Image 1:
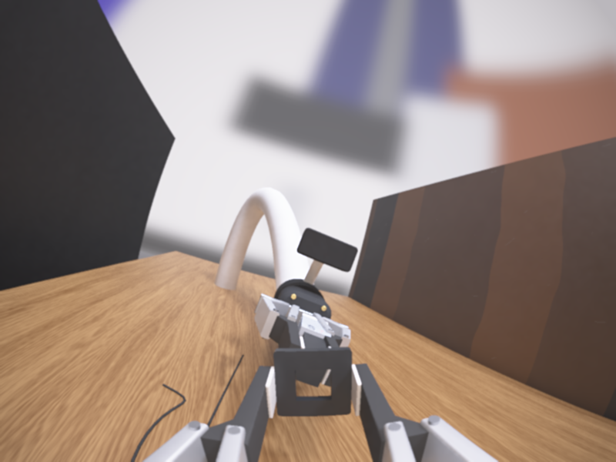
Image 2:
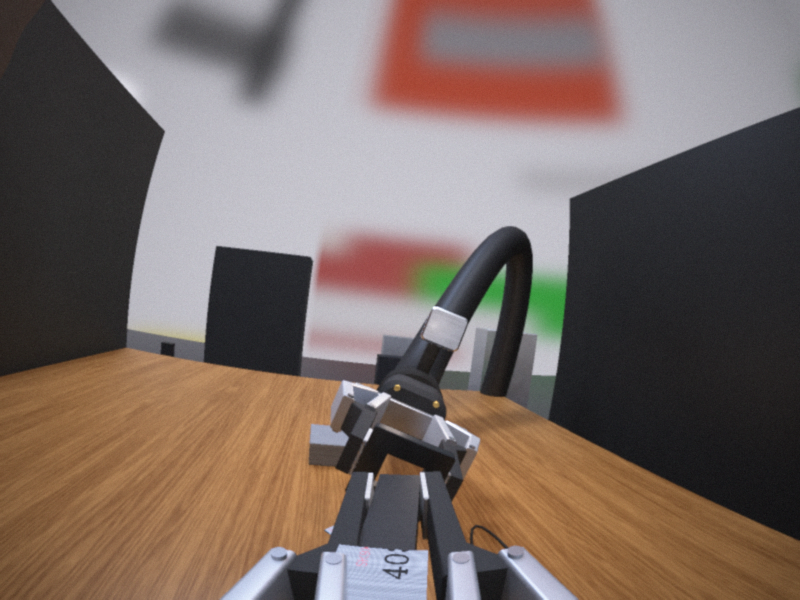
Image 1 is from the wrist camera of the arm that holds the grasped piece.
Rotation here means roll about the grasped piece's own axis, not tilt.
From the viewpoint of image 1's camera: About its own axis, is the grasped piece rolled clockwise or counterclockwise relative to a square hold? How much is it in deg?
0 deg
